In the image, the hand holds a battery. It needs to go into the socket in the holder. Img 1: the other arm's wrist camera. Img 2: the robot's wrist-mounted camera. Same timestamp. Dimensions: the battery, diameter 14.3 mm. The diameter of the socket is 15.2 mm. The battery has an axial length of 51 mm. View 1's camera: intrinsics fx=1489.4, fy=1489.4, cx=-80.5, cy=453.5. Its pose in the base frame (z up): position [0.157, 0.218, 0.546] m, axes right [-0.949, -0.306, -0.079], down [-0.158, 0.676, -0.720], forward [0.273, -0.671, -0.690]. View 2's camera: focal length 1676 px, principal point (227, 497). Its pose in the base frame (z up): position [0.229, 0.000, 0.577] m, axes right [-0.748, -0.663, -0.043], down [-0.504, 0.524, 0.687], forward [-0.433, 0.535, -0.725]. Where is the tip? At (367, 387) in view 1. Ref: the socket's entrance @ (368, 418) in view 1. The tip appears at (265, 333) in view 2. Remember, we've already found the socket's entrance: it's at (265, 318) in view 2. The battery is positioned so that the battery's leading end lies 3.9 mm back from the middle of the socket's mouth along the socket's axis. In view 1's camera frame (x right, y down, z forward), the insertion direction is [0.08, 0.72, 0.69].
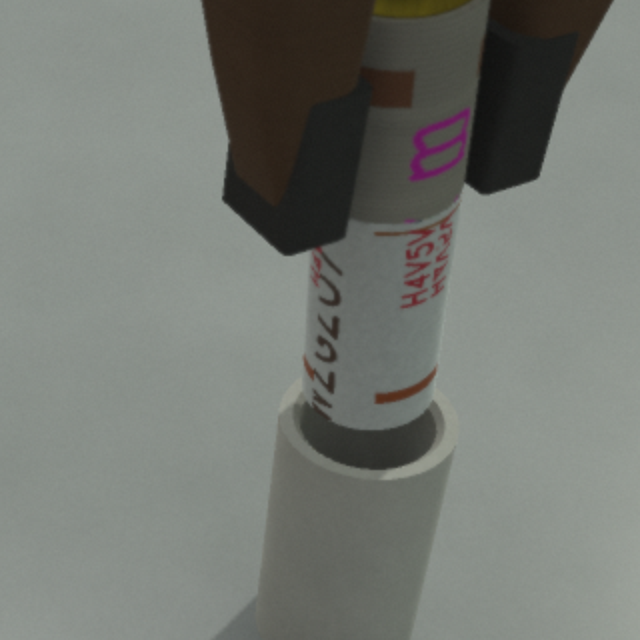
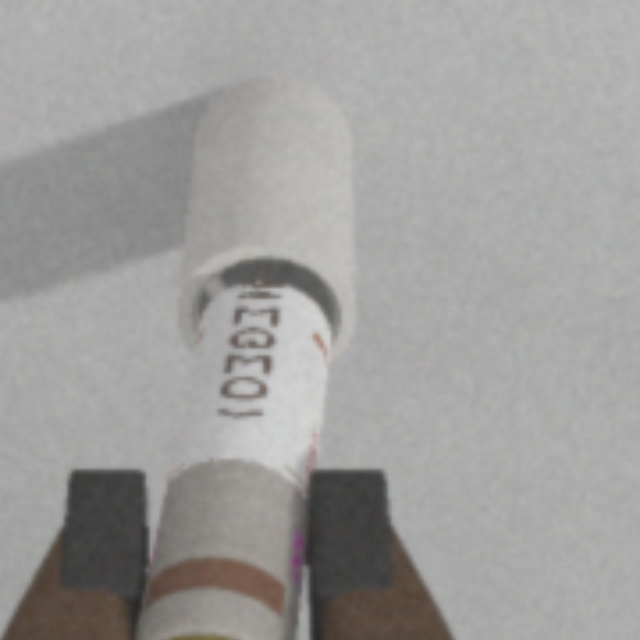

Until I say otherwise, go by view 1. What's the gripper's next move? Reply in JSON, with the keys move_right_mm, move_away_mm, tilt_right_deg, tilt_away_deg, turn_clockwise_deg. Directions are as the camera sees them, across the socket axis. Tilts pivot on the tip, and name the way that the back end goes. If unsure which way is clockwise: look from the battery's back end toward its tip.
{"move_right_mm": 0.6, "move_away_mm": -0.7, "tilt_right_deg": 3, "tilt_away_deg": 3, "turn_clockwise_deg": 0}
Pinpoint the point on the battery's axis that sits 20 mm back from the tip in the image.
(380, 246)
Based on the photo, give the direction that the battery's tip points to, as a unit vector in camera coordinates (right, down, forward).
[0.14, 0.69, 0.71]
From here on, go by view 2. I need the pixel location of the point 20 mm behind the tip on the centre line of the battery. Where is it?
(245, 455)
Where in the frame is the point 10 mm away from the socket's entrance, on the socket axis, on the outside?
(263, 375)
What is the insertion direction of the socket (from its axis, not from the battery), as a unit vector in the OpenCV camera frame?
[0.04, -0.69, 0.73]
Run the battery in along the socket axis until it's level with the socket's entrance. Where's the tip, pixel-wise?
(266, 311)
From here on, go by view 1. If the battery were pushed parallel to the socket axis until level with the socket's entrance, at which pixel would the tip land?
(362, 413)
